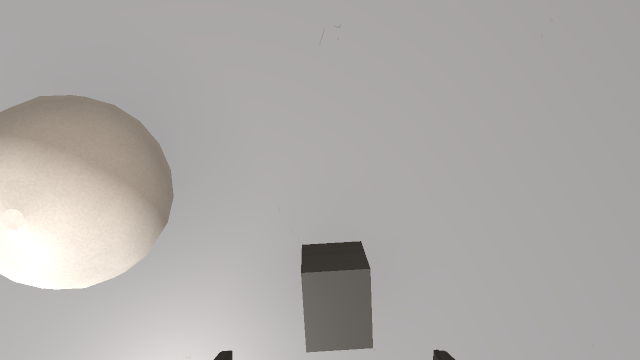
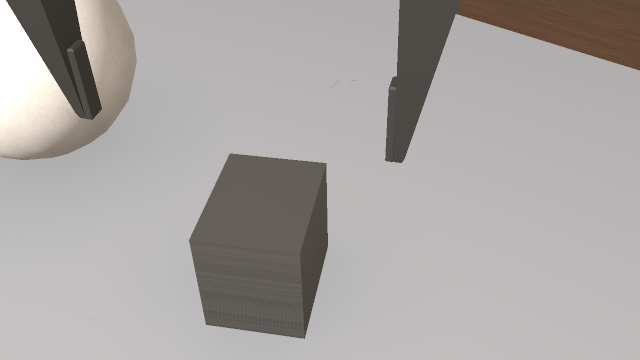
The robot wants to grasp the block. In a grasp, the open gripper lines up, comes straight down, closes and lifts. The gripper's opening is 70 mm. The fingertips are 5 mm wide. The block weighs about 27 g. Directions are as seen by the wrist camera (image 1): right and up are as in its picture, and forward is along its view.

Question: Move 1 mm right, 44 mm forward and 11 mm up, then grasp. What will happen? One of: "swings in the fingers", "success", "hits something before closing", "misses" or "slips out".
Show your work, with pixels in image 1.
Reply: Open fingertips: (253, 293) and (411, 293)
Their height above the table: 10 mm
Way in: clear.
The fingers overlap it by 22 mm from their tips.
Width at the pads: 26 mm
Once gripped, the pads press on it head-on.
Weight: about 27 g
Center of mass: (335, 293), 3 mm horizontally from the middle of where it's gripped
The pads can hold that.
Answer: success
